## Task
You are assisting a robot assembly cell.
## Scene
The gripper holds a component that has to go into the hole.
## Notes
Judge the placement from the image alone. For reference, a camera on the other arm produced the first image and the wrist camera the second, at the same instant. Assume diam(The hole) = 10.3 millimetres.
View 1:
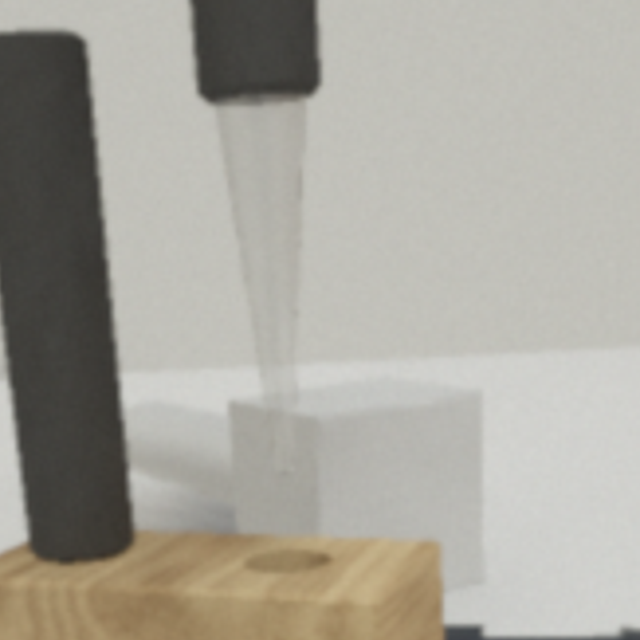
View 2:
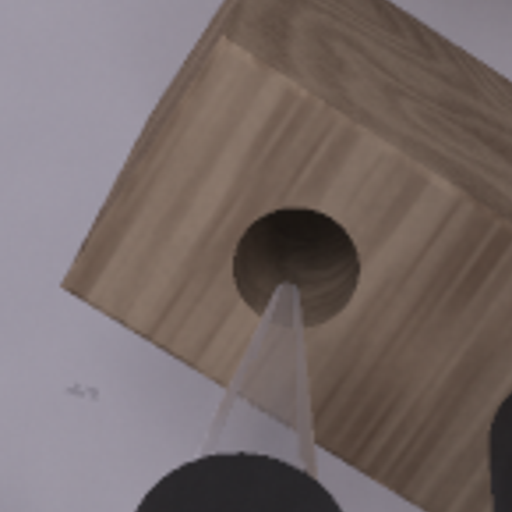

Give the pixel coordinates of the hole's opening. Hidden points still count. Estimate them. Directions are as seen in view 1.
(287, 561)
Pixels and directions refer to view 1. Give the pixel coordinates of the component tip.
(284, 474)
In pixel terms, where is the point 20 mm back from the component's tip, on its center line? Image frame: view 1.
(272, 290)
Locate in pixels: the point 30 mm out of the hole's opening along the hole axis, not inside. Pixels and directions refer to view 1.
(270, 294)
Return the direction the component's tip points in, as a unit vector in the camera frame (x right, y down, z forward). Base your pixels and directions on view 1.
[0.07, 0.95, 0.29]
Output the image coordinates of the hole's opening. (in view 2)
(296, 268)
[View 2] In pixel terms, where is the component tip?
(287, 294)
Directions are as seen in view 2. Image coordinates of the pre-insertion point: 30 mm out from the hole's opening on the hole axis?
(268, 413)
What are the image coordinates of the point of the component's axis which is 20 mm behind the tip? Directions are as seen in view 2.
(267, 406)
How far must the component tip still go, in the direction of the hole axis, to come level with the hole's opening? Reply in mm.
10.4 mm
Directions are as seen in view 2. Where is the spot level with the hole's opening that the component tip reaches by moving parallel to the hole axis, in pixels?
(295, 251)
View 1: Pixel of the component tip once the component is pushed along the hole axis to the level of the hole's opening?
(290, 564)
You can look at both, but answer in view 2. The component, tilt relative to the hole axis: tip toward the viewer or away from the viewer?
toward
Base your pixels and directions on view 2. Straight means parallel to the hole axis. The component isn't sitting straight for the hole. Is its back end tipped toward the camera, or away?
Away
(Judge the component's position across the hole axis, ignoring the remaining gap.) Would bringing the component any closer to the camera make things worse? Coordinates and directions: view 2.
Yes
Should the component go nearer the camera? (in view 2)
No
